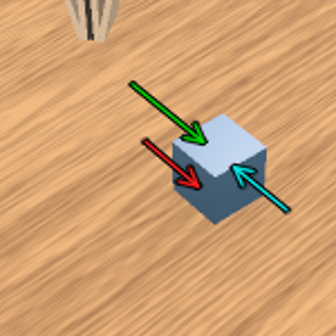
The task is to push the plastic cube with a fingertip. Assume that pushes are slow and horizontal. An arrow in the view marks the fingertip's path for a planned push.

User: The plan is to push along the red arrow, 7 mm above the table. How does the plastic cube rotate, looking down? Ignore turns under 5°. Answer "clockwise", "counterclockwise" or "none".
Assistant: counterclockwise
